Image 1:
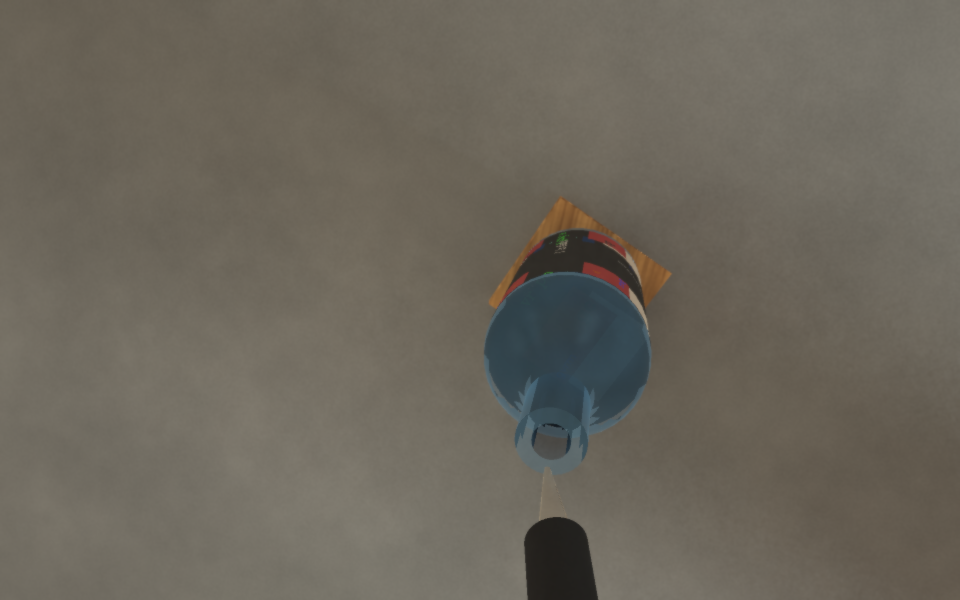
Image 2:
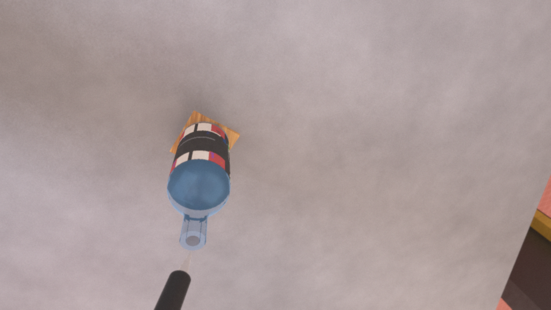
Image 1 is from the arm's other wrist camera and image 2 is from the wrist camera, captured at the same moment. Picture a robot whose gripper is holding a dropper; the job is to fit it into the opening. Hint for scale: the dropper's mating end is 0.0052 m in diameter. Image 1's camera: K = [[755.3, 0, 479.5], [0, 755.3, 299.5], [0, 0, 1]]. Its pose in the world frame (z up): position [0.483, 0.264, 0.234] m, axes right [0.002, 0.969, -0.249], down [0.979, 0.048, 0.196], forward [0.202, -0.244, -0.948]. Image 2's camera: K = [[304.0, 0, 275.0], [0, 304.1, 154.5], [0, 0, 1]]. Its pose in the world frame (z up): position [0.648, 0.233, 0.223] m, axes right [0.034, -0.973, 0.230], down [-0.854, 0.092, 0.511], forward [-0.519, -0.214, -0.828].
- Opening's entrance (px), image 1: (551, 441)
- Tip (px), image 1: (547, 469)
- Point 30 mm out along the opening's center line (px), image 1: (534, 537)
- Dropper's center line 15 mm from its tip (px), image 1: (554, 530)
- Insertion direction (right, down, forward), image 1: [0.17, -0.25, 0.95]
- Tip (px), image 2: (191, 251)
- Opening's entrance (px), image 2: (192, 240)
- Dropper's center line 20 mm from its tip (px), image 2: (178, 283)
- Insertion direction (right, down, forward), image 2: [-0.15, -0.47, 0.87]
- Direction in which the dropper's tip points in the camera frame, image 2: [0.00, -0.34, 0.94]
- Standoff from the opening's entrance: 8.2 mm
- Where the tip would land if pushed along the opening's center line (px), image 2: (192, 239)
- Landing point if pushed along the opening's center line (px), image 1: (551, 447)
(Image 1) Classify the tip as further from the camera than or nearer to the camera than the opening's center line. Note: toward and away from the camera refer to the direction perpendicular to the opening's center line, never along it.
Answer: Further
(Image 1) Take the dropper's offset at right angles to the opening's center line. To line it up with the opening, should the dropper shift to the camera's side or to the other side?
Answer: the camera's side
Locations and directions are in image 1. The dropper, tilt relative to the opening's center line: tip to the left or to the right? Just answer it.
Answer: Left
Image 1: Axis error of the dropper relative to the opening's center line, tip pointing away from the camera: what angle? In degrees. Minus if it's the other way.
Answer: -6.8
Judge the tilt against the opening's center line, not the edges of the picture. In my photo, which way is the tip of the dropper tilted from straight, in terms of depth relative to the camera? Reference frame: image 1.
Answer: Toward the camera
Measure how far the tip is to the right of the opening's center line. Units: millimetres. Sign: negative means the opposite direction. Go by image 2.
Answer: -0.2
